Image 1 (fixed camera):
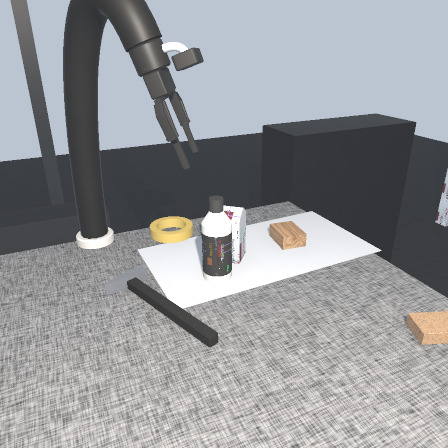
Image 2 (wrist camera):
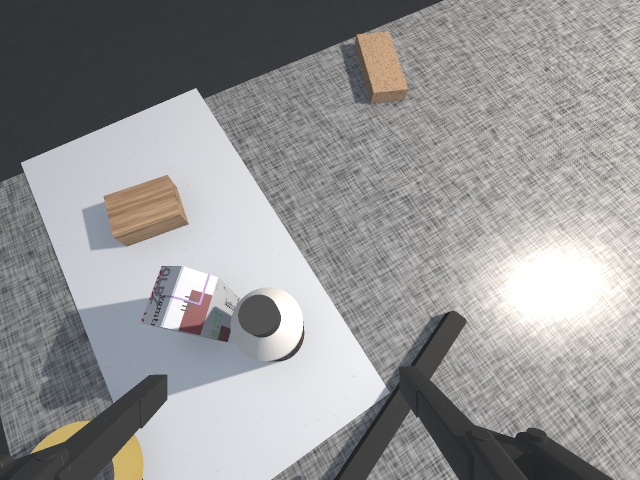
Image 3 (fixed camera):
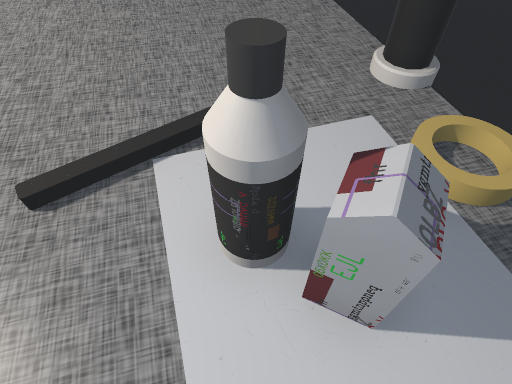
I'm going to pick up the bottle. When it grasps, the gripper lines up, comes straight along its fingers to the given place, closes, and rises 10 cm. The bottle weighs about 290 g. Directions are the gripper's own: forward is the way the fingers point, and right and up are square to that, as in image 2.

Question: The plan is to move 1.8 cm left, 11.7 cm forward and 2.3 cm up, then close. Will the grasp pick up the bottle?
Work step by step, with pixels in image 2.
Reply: Open fingertips: (206, 291) and (334, 288)
Their height above the table: 15.7 cm
Way in: clear.
The fingers overlap it by 2.1 cm from their tips.
They only catch its edge, so the first finger pushes it aside.
Answer: No.

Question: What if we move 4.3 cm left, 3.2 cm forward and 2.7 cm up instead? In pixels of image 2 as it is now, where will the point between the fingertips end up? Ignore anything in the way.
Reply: (205, 307)

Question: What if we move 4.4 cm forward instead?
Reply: (290, 349)

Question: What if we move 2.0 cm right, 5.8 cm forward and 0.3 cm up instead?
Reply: (323, 335)

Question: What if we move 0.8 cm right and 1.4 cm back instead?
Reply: (304, 396)
